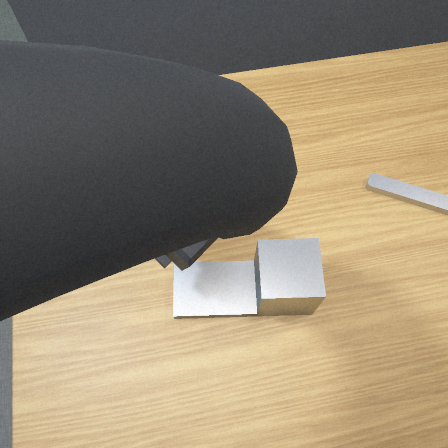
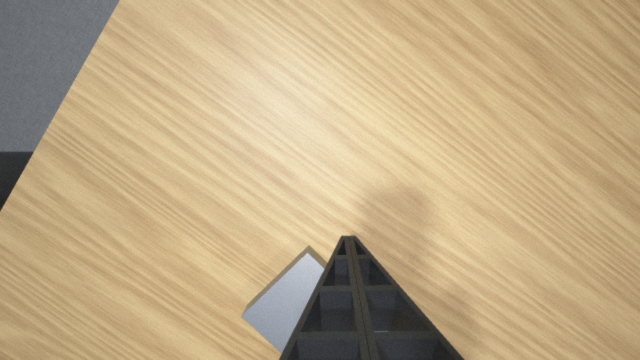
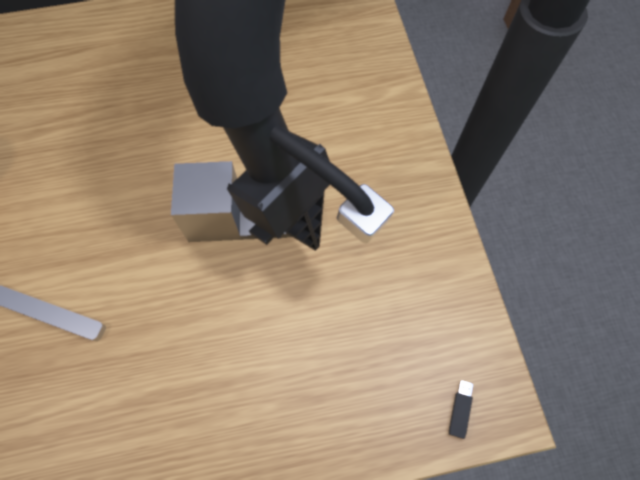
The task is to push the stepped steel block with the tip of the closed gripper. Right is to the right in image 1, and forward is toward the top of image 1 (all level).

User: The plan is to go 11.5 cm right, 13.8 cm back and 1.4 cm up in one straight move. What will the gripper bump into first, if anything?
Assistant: The stepped steel block
